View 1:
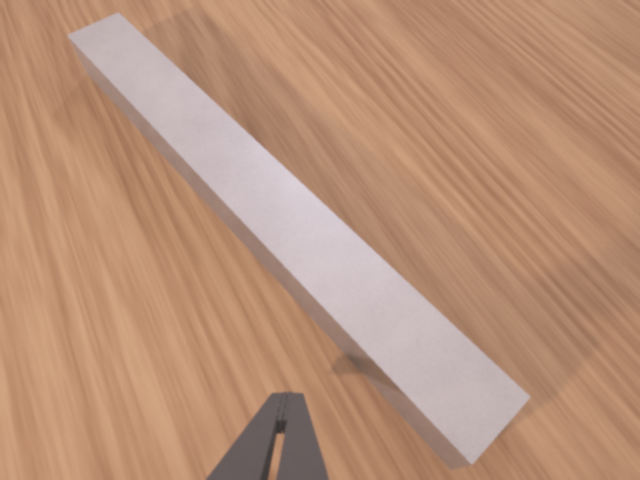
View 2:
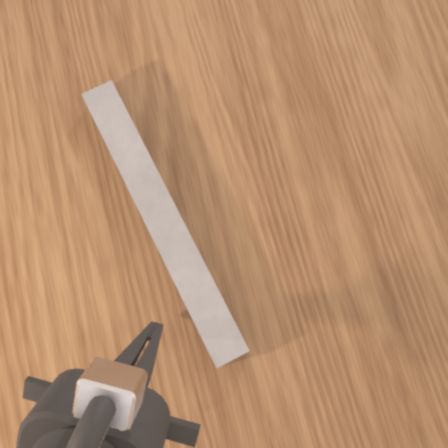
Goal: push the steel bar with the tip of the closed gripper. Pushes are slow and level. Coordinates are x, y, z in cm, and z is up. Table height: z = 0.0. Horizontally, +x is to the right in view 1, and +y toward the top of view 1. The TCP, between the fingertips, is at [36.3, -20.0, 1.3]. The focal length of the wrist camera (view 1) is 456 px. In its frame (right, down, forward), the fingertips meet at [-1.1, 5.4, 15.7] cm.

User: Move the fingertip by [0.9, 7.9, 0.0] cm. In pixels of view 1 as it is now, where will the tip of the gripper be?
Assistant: [315, 208]

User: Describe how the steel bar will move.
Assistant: It slides, and turns counterclockwise by about 15° (seen from above).
